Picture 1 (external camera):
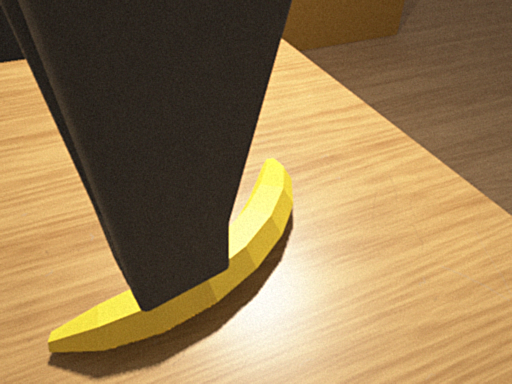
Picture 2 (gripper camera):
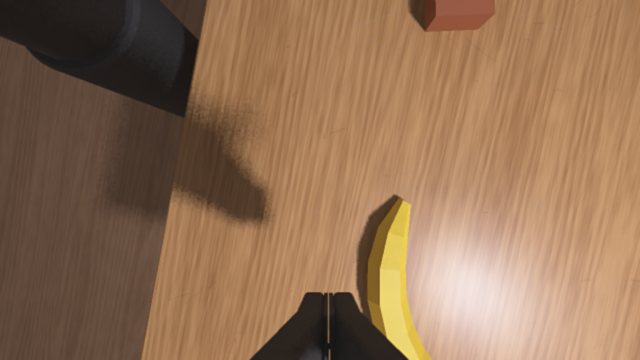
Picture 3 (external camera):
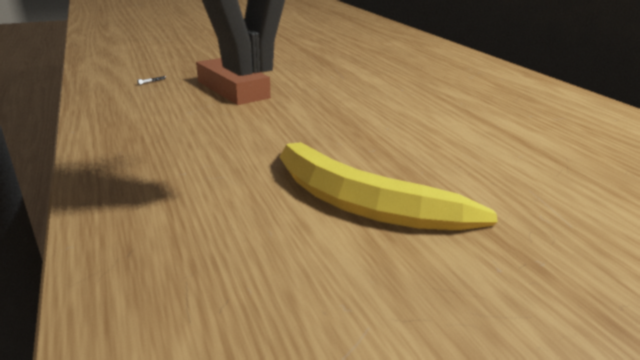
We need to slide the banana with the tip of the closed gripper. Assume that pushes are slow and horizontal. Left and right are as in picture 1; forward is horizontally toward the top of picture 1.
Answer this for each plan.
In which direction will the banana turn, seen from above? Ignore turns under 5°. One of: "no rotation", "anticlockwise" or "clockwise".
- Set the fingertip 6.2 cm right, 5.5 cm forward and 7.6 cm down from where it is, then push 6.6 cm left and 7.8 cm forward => anticlockwise
